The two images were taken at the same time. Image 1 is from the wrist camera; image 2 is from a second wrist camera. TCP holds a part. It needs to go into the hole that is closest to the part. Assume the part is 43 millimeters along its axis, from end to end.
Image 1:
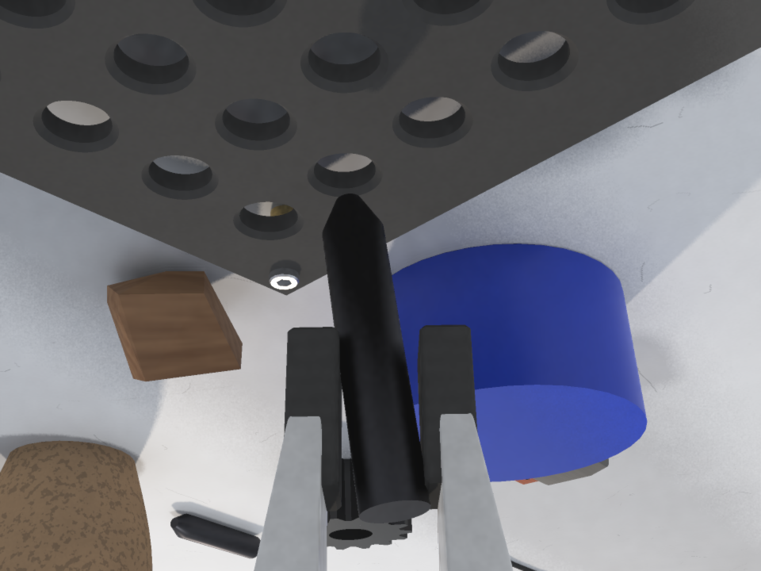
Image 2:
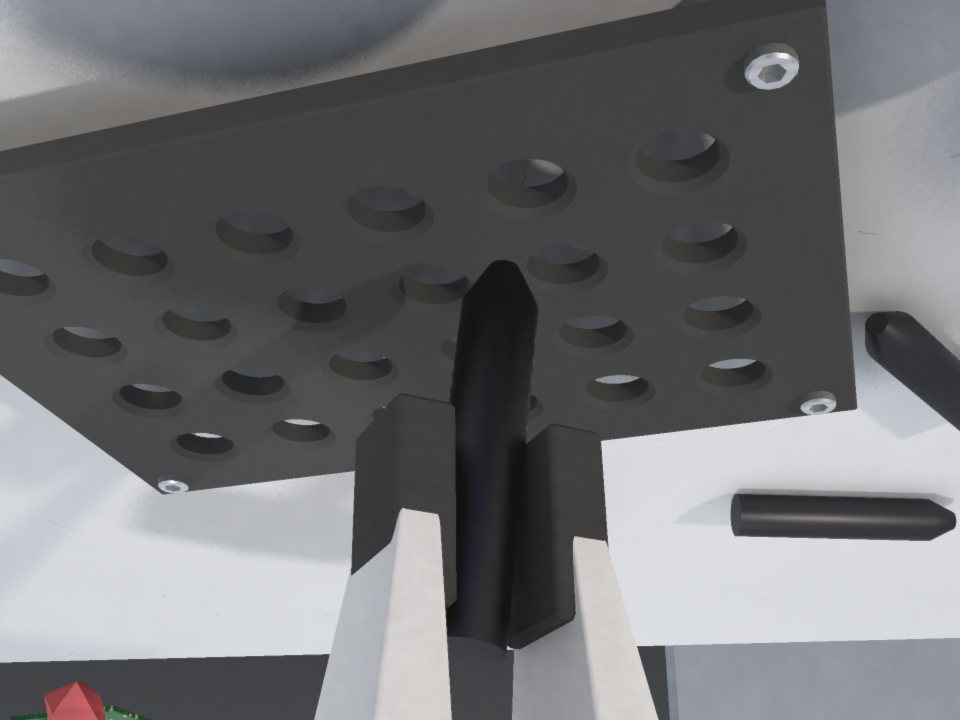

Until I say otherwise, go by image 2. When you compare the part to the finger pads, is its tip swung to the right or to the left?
Right
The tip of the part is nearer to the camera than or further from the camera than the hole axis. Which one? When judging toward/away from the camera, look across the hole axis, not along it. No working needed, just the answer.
Further
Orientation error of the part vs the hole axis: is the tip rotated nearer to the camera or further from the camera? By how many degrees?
Further, 2 degrees
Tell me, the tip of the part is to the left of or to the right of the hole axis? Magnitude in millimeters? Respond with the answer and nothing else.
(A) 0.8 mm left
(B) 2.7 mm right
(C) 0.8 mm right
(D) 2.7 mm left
D
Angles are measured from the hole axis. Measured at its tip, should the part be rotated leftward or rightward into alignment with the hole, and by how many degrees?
Leftward, 5°
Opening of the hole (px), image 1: (344, 176)
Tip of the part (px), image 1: (348, 201)
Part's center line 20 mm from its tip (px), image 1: (368, 332)
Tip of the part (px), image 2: (504, 269)
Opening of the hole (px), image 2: (527, 190)
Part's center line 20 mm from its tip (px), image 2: (486, 429)
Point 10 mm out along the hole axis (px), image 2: (528, 266)
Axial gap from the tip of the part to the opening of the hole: 7.6 mm
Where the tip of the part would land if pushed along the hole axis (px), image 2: (503, 212)
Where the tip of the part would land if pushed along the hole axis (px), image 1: (347, 155)
